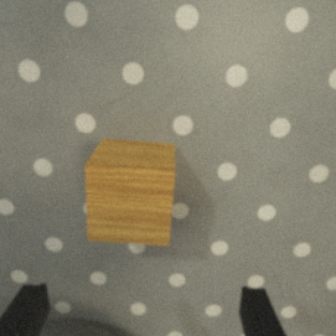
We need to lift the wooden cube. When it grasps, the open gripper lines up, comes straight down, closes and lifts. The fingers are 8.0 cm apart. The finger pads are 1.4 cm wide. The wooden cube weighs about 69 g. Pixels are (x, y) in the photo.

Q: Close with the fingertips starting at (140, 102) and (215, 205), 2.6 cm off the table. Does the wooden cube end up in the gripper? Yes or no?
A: No
